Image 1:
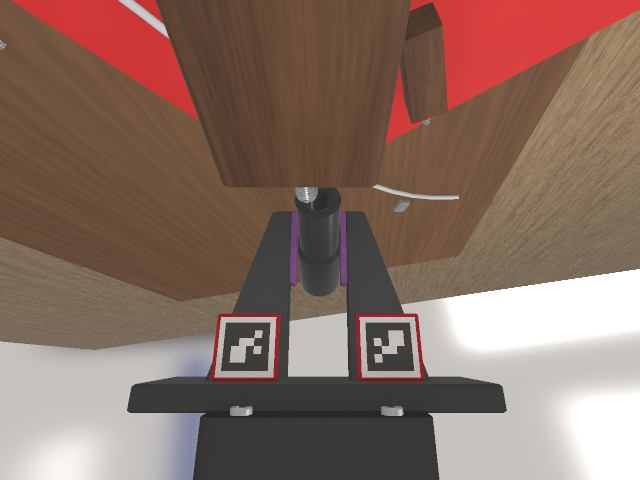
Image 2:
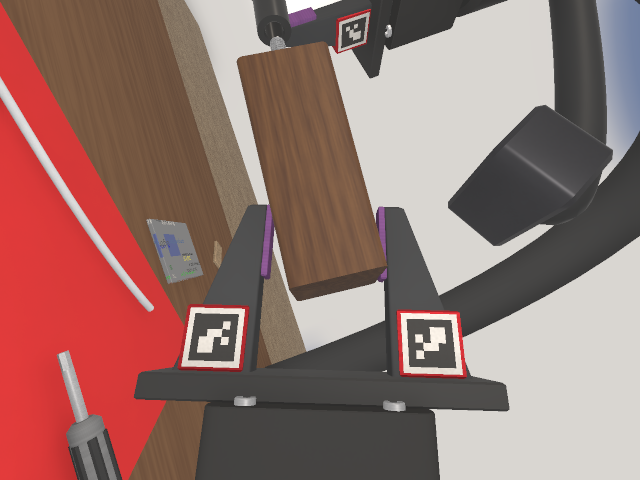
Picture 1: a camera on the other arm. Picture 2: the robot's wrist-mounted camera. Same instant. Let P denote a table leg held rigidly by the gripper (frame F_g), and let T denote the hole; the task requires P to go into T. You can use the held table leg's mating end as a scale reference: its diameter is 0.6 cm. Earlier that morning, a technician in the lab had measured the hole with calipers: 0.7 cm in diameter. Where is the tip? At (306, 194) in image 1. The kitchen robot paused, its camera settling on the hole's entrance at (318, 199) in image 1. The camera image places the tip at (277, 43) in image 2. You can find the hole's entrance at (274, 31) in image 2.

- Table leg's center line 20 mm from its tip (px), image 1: (302, 138)
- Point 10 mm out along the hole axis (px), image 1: (317, 174)
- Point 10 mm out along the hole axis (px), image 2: (277, 50)
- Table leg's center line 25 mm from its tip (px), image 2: (289, 92)
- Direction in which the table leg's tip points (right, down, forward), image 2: [-0.23, -0.92, 0.32]
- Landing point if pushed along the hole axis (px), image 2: (276, 38)
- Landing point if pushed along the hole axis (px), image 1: (307, 199)

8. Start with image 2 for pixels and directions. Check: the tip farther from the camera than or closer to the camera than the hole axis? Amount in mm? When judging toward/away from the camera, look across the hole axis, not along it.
3.1 mm farther

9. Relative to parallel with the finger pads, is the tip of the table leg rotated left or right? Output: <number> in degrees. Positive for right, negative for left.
-15

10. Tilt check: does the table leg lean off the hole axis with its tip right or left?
Left

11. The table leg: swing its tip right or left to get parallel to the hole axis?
Right

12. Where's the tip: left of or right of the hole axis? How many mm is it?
0.2 mm right
